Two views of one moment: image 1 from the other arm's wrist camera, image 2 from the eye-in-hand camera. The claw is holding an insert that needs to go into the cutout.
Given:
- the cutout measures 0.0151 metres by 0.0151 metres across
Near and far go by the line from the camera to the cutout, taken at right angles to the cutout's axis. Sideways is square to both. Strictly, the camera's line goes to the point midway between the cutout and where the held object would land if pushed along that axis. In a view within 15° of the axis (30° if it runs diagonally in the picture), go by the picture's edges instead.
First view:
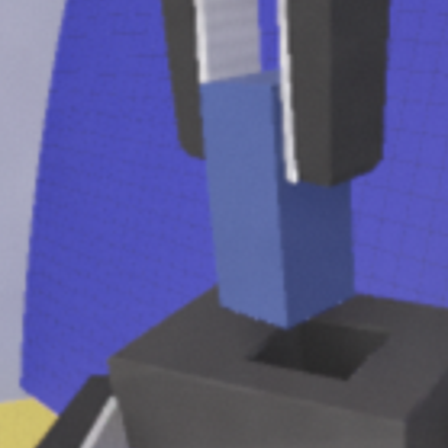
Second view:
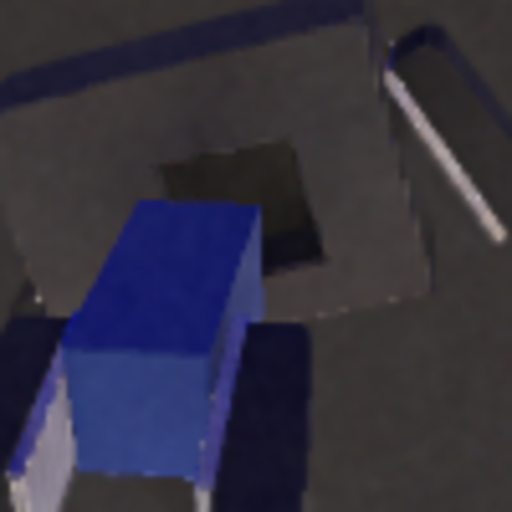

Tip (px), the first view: (288, 302)
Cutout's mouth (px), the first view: (320, 343)
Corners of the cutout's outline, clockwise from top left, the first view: (246, 358), (298, 314), (389, 330), (345, 378)
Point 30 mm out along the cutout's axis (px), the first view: (311, 134)
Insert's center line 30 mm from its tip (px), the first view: (274, 86)
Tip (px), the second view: (201, 256)
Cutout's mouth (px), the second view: (241, 215)
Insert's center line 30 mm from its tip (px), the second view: (142, 408)
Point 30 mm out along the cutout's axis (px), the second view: (200, 354)
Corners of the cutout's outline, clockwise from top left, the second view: (158, 170), (287, 139), (324, 259), (199, 286)
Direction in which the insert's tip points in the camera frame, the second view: [0.00, -0.48, 0.88]
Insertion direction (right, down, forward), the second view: [-0.02, -0.49, 0.87]
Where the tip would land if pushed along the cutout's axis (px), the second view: (210, 231)
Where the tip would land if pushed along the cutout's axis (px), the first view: (290, 342)
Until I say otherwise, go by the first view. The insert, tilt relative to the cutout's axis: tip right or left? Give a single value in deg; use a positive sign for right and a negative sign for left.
+0.9
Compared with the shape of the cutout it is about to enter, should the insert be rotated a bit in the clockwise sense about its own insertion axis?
No
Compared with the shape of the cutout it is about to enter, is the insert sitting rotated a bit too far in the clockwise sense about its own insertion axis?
Yes
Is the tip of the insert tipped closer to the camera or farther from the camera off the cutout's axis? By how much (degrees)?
Closer, 1.2°
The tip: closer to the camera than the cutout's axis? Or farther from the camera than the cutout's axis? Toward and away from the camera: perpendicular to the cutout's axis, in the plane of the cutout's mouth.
Farther
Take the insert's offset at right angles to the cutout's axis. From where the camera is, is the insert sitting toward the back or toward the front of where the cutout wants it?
back
